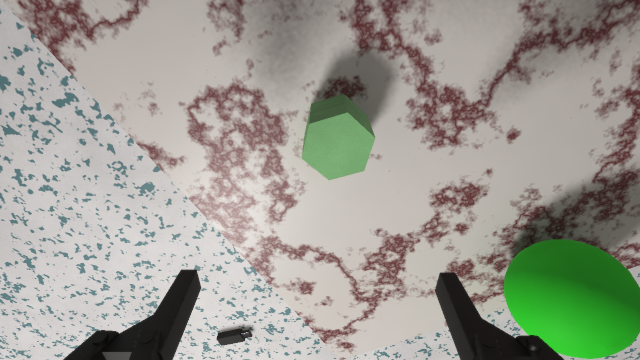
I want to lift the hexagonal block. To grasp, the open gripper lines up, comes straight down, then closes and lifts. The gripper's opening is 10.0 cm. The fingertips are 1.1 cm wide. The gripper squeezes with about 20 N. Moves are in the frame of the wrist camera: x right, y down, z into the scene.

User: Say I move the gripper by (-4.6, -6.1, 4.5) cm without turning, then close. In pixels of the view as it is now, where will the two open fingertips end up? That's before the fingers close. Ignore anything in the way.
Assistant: (147, 145) and (326, 148)

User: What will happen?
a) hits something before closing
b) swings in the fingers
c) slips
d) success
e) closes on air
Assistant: a
